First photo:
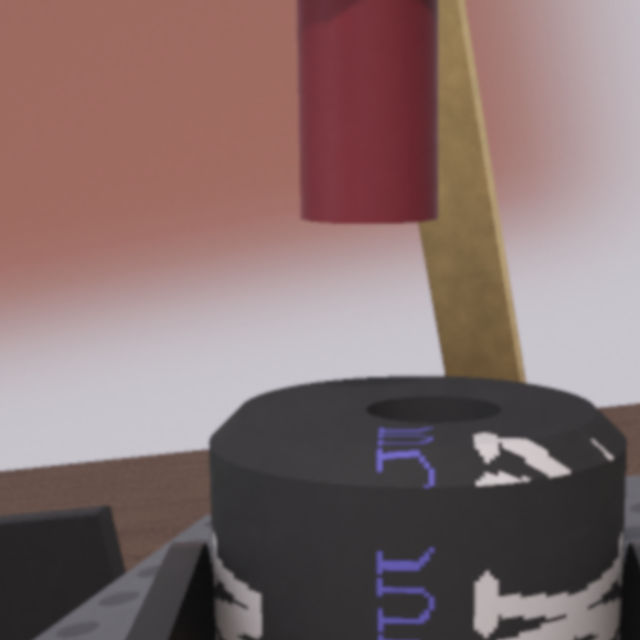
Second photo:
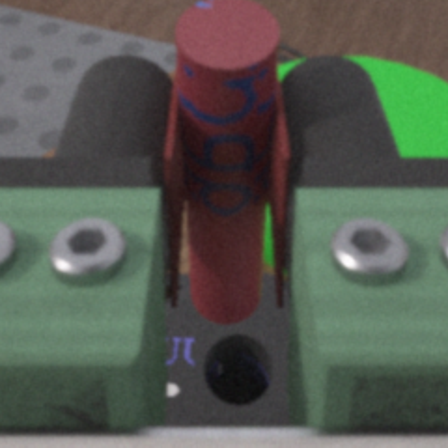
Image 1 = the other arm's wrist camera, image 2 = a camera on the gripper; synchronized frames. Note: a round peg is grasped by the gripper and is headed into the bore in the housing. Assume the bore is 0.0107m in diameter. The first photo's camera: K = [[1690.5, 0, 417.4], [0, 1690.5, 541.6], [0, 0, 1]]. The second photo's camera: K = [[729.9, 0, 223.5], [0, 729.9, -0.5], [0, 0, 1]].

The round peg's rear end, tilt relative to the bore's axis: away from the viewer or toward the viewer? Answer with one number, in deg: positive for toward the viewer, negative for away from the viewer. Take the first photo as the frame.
0
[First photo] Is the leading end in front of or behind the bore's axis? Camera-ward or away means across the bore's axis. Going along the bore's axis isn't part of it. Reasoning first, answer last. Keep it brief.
The first photo: leading end at (369,217), bore at (433,409)
The second photo: leading end at (226,289), bore at (238,368)
Let g be the gap along the axis, d the offset away from the first photo's camera, and s the offset to the right in the first photo
s ≈ -5.0 mm
In the first photo it looks 14.4 mm out along the axis: 0.98 g + 0.2 d = 14.4
In the second photo it looks -2.1 mm across the axis (right is positive): 1.0 d = -2.1
Solving: g = 15.1 mm, d = -2.1 mm
So: In front
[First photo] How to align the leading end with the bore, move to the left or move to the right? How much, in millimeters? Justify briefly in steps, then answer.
Leading end at (369,217), bore at (433,409)
Gap along the axis ≈ 15.1 mm
Pushed straight in, it lands at (370,414)
Its miss has a component of 63.1 px to the left
Scale that way ≈ 12.75 px/mm
Offset = 63.1 / 12.75 = 4.9 mm
So: 4.9 mm right
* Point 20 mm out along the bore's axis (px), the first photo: (434,149)
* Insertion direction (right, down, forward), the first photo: [0.00, 0.96, 0.27]
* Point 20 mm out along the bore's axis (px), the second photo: (240,307)
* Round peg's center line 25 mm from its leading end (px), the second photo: (226,190)
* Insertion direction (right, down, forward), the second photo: [0.00, 0.75, 0.66]
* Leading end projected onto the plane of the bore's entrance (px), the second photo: (225,336)
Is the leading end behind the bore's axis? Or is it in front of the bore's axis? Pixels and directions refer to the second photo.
Behind
